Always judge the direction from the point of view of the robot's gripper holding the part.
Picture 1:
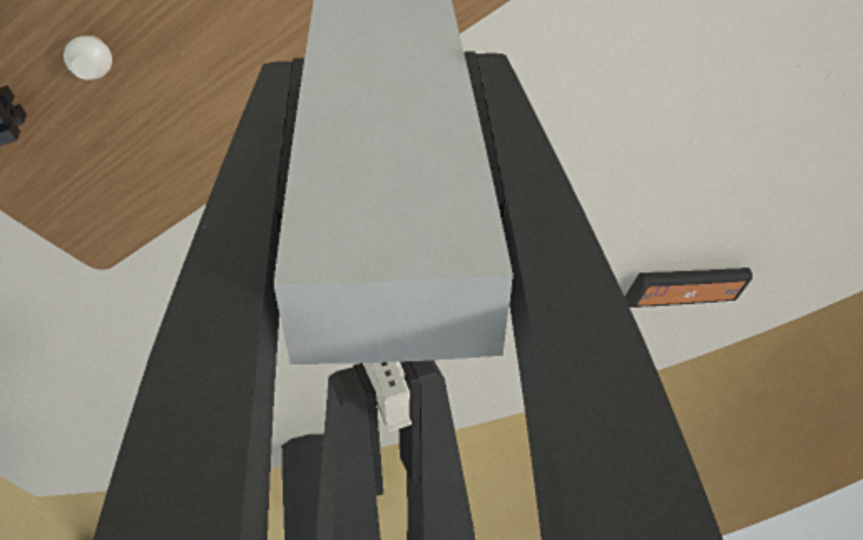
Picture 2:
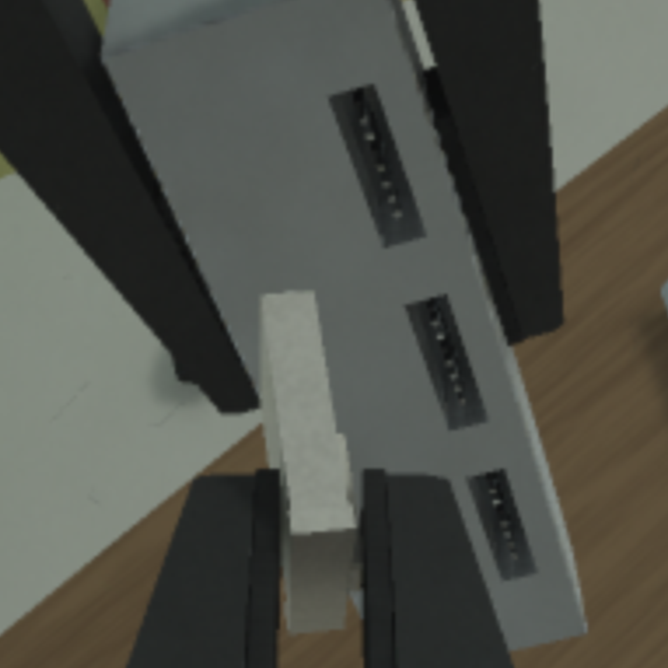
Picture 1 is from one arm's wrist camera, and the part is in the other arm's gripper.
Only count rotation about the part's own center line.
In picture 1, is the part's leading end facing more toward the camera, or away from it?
toward
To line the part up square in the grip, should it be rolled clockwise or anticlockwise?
anticlockwise
